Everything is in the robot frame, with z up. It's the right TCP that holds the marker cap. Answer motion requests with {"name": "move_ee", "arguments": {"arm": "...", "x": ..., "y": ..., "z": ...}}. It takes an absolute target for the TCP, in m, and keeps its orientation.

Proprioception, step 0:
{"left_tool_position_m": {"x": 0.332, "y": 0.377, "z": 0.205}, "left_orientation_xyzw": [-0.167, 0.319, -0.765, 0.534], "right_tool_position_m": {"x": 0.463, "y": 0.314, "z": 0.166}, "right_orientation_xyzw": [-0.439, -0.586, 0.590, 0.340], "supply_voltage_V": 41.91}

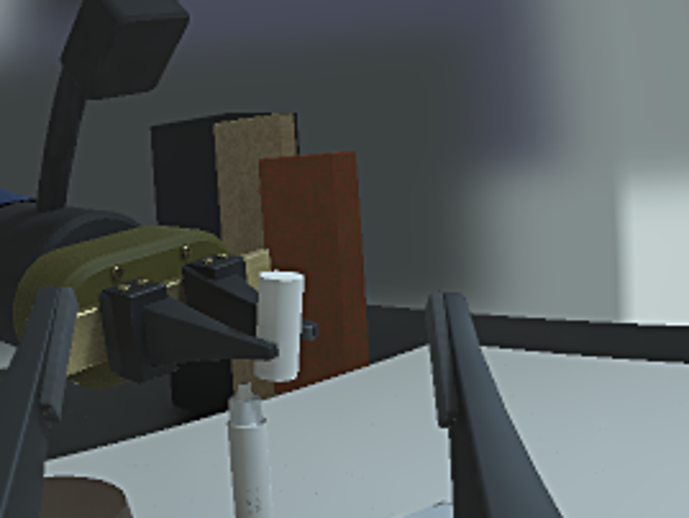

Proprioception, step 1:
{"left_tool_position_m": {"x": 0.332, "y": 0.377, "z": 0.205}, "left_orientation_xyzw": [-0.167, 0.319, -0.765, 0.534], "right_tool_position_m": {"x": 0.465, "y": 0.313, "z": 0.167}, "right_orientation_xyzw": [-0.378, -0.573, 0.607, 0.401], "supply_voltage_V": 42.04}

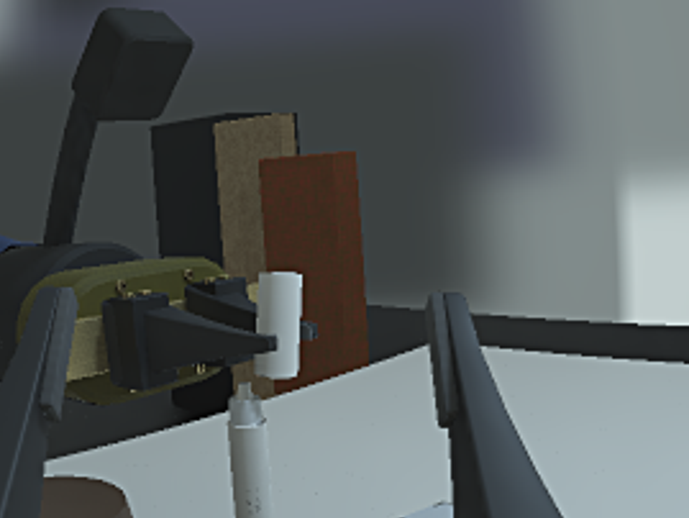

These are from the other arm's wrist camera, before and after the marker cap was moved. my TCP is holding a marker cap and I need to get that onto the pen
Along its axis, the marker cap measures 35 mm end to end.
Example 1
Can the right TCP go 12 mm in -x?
{"name": "move_ee", "arguments": {"arm": "right", "x": 0.453, "y": 0.313, "z": 0.167}}
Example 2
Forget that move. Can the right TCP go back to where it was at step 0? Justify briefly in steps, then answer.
Now at {"x": 0.465, "y": 0.313, "z": 0.167}
Move by {"x": -0.002, "y": 0.001, "z": -0.001}
x: 0.465 - 0.002 = 0.463
y: 0.313 + 0.001 = 0.314
z: 0.167 - 0.001 = 0.166
Answer: {"name": "move_ee", "arguments": {"arm": "right", "x": 0.463, "y": 0.314, "z": 0.166}}
